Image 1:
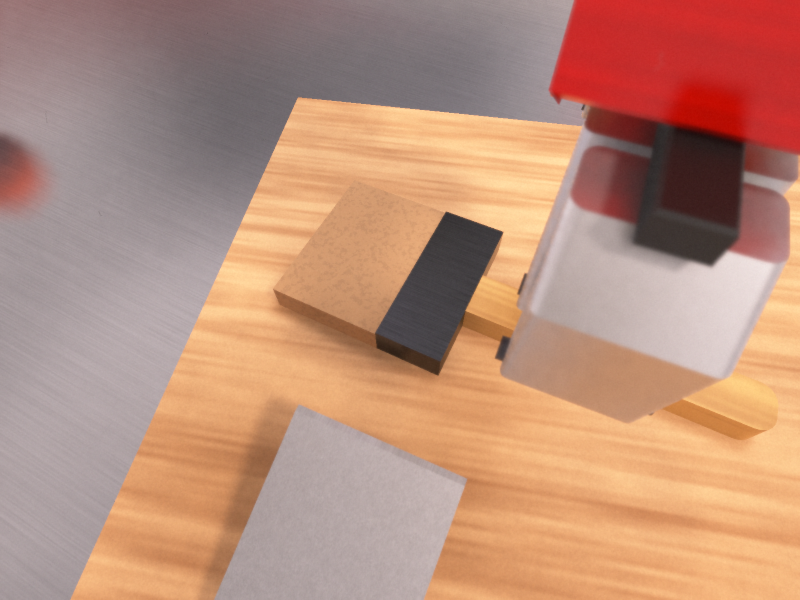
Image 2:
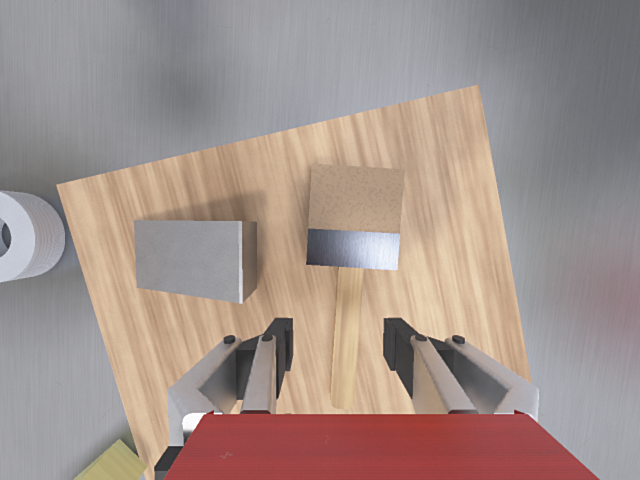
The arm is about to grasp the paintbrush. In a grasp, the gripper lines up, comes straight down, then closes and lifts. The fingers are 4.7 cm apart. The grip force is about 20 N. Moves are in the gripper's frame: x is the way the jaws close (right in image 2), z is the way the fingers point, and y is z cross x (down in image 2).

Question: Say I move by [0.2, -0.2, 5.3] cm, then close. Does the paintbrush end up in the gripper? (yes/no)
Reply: yes

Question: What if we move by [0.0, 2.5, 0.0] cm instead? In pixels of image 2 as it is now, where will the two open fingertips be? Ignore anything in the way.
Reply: [293, 382] and [382, 382]

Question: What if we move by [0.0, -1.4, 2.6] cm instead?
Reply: [297, 295] and [372, 295]

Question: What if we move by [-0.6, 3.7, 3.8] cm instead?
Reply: [290, 362] and [358, 361]

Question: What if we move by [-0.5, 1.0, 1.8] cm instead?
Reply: [288, 338] and [366, 338]

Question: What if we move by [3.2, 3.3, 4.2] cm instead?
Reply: [345, 353] and [411, 353]

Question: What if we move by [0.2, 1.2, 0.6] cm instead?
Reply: [298, 351] and [383, 351]

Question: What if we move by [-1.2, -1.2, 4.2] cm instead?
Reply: [282, 291] and [349, 291]
